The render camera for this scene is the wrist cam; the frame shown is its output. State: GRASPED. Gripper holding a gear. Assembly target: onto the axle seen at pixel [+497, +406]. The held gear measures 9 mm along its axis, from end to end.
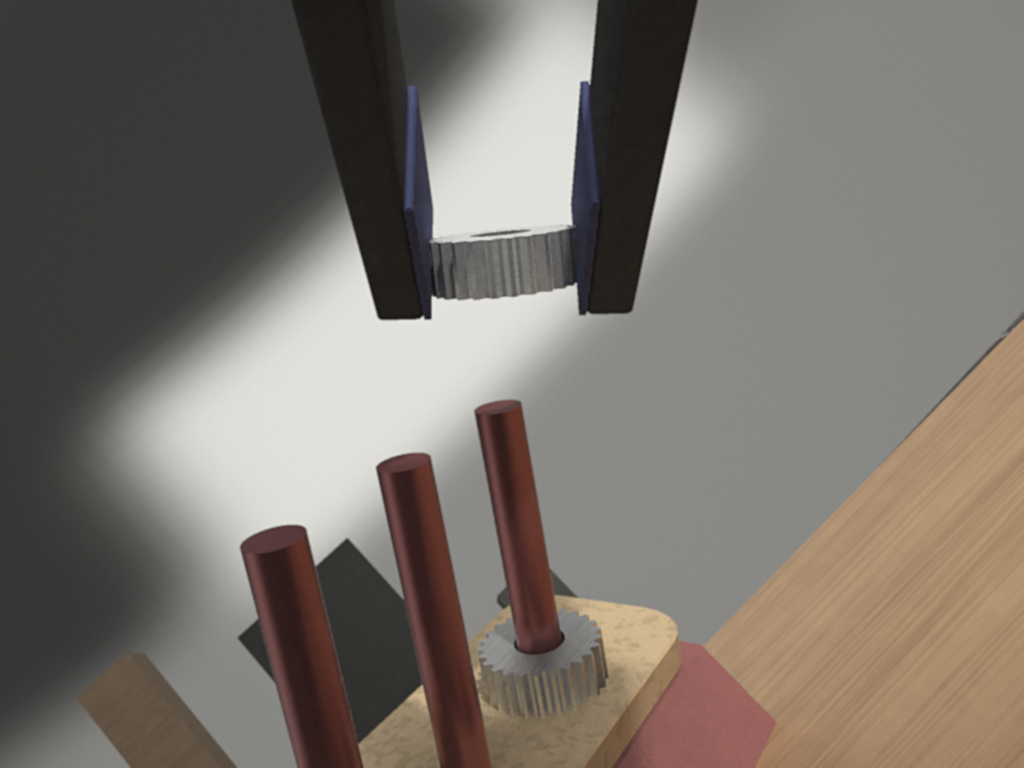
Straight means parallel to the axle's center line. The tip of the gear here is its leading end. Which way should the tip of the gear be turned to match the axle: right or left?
Right
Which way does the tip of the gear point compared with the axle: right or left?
Left
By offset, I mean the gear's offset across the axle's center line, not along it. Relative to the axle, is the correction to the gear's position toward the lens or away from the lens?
Away from the lens
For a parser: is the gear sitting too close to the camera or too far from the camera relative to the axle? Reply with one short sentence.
It is too close to the camera.
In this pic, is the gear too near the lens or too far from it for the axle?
Too near
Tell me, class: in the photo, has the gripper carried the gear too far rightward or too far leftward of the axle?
It has carried it too far rightward.
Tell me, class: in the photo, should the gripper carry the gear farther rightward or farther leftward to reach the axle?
It should carry it farther leftward.
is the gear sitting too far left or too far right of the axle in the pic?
too far right
